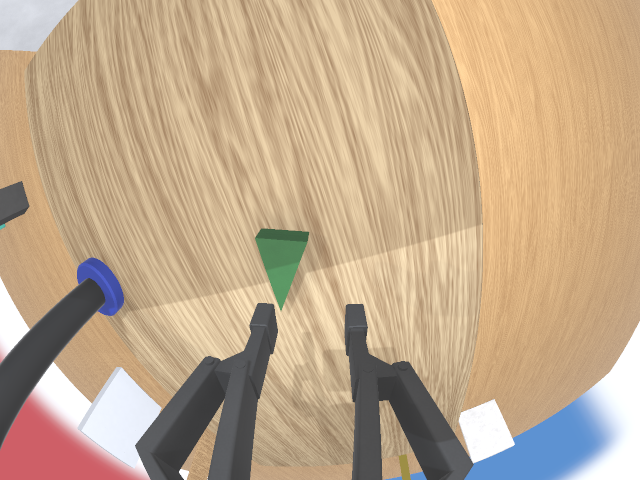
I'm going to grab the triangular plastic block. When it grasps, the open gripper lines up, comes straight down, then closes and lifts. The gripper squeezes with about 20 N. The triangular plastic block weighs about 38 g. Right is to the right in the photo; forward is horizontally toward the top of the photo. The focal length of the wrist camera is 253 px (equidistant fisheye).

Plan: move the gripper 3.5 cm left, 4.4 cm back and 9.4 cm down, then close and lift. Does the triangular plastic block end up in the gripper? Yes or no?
Yes
